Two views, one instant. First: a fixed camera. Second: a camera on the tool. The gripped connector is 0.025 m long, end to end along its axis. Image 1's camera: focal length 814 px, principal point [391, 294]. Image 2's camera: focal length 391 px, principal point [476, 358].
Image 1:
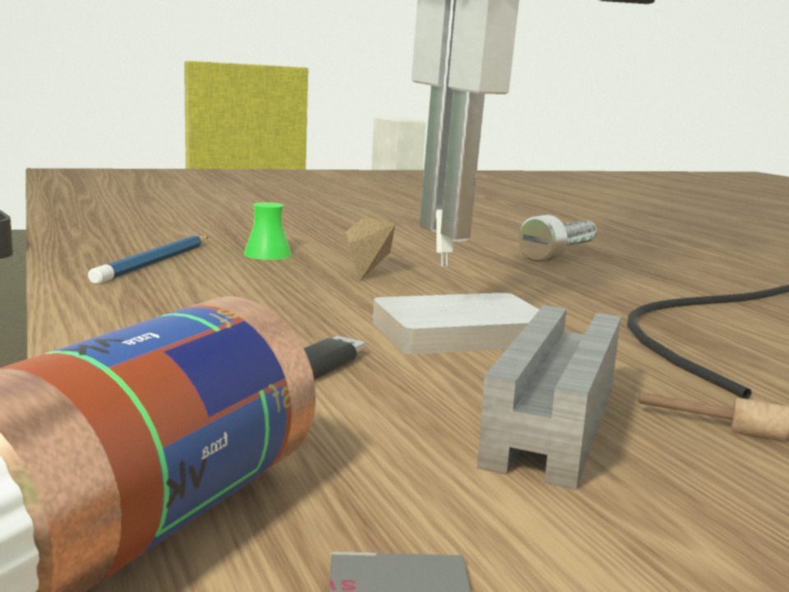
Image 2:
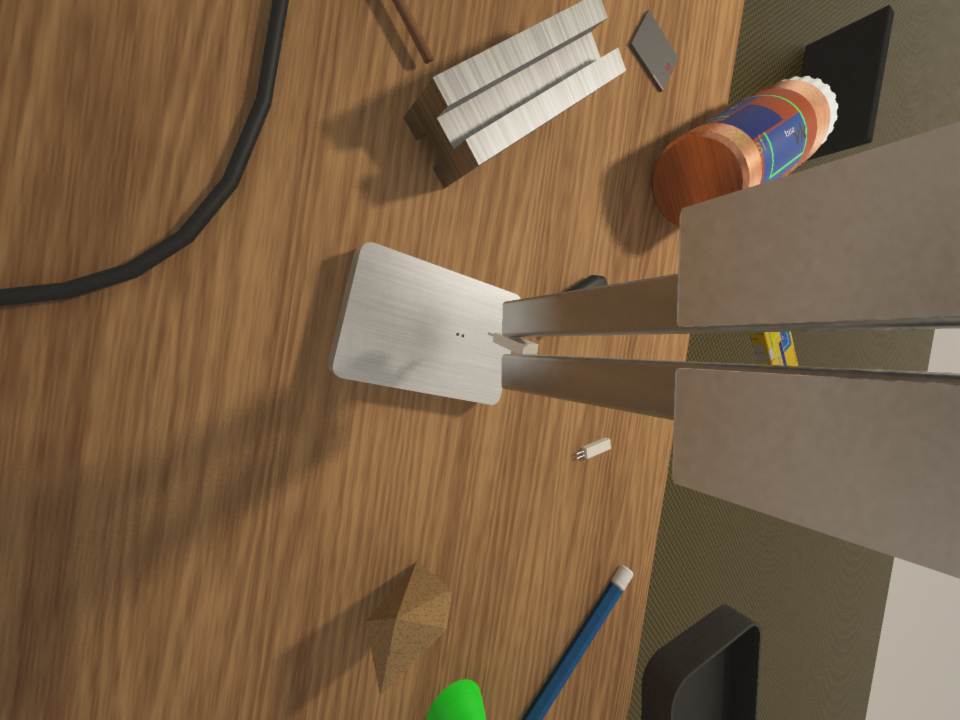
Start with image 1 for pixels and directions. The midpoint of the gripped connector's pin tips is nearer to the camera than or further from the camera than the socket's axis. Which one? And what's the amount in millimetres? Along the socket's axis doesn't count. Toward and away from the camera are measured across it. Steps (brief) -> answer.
Image 1: tip at [444, 266], socket at [443, 310]
Image 2: tip at [491, 333], socket at [460, 335]
Let g be the gap along the axis, d the offset away from image 1's camera, and s the offset to the right in image 1
s ≈ -1.0 mm
In image 1 it looks 19.9 mm out along the axis: 0.96 g + 0.27 d = 19.9
In image 2 it looks -1.7 mm across the axis (down is positive): 0.85 d - 0.53 s = -1.7
Solving: g = 21.5 mm, d = -2.6 mm
=> 2.6 mm nearer
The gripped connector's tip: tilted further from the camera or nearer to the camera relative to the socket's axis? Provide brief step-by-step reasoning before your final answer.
If it were straight, the gripped connector would be seen about 77° from end-on
It's seen about 86° from end-on
Its rear end leans 86 - 77 = 9° further from the camera, so its tip points nearer to the camera
=> Nearer
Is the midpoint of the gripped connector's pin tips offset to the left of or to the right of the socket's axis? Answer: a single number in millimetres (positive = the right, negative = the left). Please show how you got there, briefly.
Tip at [444, 266], socket at [443, 310]
Gap along the axis ≈ 21.3 mm
Pushed straight in, it lands at [441, 311]
Its miss has a component of 2.1 px to the left
Scale that way ≈ 2.19 px/mm
Offset = 2.1 / 2.19 = 1.0 mm
=> -1.0
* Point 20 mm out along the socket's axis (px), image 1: [446, 268]
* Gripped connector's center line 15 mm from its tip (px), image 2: [513, 342]
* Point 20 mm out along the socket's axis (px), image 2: [484, 337]
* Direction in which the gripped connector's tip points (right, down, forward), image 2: [-0.45, -0.26, 0.86]
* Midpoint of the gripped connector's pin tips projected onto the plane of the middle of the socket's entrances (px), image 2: [465, 331]
